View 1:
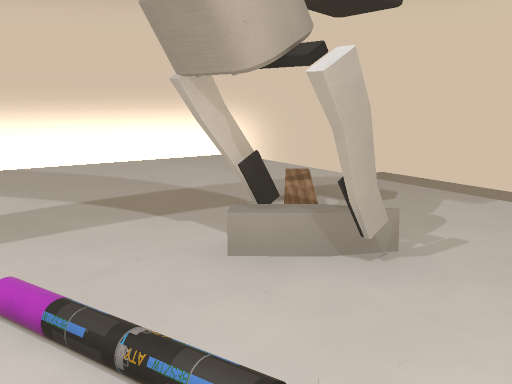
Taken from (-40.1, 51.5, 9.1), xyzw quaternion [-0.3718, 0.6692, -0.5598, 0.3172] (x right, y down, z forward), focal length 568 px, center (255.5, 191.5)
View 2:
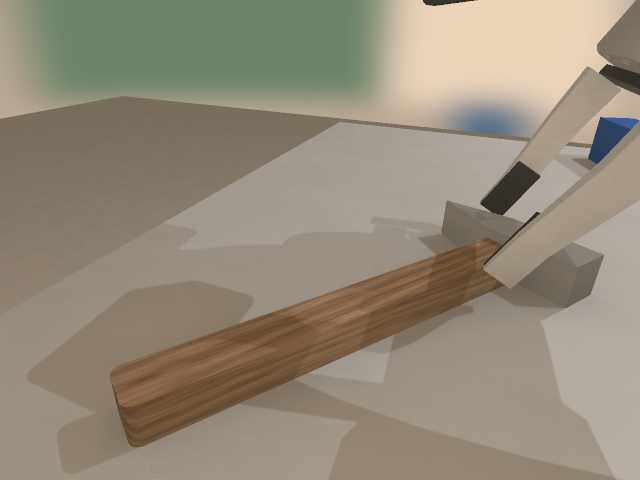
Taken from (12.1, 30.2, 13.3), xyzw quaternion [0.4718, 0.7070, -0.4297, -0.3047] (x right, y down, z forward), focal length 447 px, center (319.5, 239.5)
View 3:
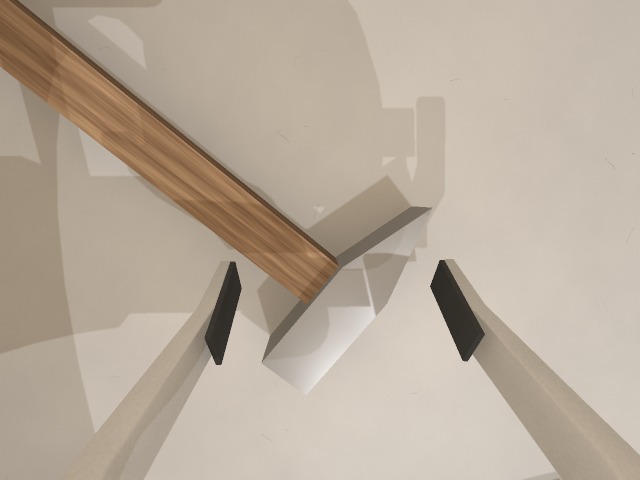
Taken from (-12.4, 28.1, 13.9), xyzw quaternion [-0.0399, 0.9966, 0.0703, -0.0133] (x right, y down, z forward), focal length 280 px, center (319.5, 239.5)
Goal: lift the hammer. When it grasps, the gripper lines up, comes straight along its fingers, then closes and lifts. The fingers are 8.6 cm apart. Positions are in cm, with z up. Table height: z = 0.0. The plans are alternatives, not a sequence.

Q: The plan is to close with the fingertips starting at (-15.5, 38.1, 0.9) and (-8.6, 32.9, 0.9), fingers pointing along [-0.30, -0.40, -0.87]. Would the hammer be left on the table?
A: No.

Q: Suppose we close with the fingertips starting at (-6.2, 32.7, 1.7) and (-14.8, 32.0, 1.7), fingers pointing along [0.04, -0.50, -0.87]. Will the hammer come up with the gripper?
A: No

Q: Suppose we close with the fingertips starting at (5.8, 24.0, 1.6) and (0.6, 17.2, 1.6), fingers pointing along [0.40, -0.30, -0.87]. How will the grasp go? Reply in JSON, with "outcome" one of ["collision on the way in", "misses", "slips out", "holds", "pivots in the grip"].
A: {"outcome": "pivots in the grip"}

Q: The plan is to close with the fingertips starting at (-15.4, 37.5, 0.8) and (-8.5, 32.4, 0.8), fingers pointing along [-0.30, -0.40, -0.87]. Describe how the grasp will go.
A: It's held firmly, and lifts cleanly.
